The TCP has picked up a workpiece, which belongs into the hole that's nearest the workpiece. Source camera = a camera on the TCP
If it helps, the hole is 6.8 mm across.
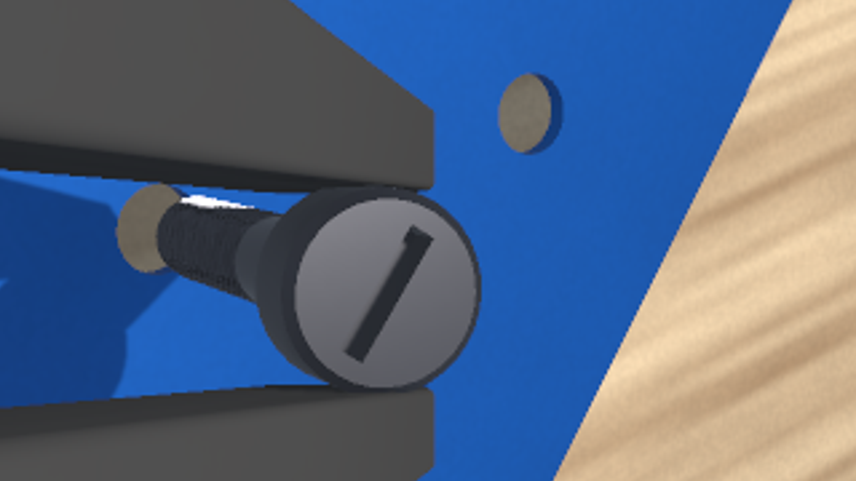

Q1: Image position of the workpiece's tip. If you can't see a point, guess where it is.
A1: (195, 237)

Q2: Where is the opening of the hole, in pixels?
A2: (159, 229)

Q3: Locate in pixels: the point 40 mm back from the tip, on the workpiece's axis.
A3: (375, 290)

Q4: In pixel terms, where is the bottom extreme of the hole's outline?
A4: (147, 274)

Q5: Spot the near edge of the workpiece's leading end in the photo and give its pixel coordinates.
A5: (156, 227)

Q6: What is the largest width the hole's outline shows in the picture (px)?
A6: 92 px

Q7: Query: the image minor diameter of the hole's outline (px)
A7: 82 px

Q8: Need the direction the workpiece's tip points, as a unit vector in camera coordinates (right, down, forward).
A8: [-0.41, -0.10, 0.91]

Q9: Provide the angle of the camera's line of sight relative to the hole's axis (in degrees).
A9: 28°

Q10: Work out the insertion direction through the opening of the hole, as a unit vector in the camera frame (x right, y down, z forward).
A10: [-0.62, -0.15, 0.77]

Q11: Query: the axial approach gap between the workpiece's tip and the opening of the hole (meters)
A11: 0.0068 m

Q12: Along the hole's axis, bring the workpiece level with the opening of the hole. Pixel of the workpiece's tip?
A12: (150, 226)

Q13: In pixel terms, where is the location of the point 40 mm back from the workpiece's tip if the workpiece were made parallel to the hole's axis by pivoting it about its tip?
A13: (535, 321)

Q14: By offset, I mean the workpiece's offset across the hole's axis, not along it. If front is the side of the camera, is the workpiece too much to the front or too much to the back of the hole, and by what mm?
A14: Too much to the front, 0.7 mm.

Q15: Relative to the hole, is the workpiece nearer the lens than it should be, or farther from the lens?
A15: Nearer

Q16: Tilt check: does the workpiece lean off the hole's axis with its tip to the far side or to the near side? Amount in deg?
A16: far side, 15°

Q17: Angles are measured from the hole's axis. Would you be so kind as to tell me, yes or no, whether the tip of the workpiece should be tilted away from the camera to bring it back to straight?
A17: No
